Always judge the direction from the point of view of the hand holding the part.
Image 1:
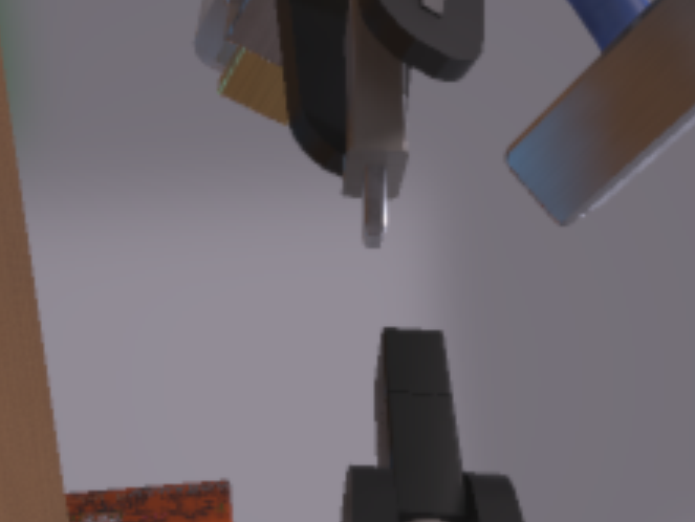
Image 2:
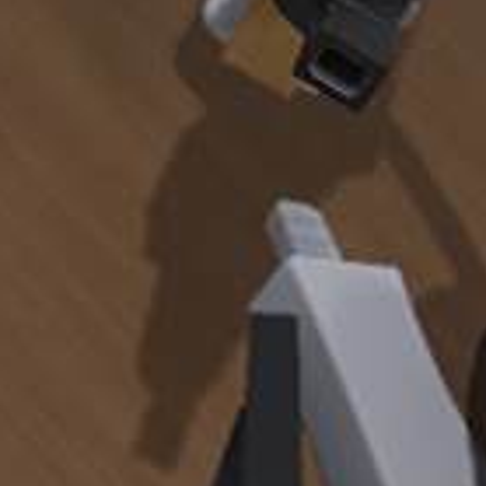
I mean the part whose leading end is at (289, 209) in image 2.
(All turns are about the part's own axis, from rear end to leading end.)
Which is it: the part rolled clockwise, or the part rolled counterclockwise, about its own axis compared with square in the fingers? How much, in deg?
28° clockwise

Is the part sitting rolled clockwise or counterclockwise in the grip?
Clockwise
